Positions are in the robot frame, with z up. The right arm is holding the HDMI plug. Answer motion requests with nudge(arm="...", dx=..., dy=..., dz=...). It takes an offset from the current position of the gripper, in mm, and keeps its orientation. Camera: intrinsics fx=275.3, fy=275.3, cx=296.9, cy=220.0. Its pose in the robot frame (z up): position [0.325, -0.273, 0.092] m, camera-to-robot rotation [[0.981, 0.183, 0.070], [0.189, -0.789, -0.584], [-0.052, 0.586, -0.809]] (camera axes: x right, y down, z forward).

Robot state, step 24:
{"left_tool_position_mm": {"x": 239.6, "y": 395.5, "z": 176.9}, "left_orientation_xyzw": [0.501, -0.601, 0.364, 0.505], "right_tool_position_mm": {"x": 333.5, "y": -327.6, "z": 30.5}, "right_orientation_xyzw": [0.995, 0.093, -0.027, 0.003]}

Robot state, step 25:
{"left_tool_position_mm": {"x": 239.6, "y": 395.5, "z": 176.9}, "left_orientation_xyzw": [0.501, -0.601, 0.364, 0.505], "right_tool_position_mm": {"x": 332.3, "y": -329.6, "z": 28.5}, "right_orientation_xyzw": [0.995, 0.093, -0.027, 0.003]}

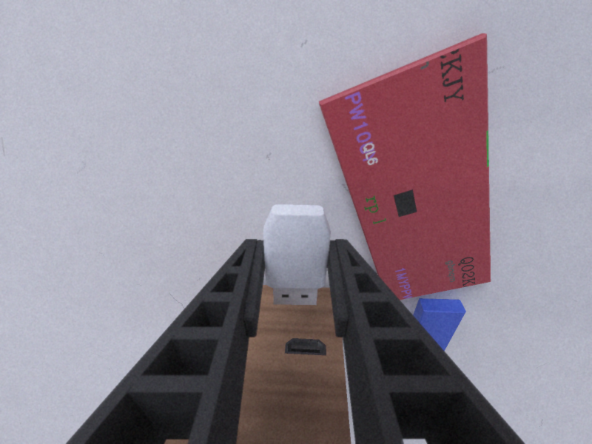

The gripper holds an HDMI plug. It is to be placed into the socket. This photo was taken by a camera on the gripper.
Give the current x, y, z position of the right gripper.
{"x": 332.3, "y": -329.6, "z": 28.5}
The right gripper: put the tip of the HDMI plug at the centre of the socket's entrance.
nudge(arm="right", dx=9.2, dy=-26.0, dz=0.6)
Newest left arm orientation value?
[0.501, -0.601, 0.364, 0.505]
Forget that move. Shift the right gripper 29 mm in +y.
nudge(arm="right", dx=0.0, dy=29.0, dz=0.0)
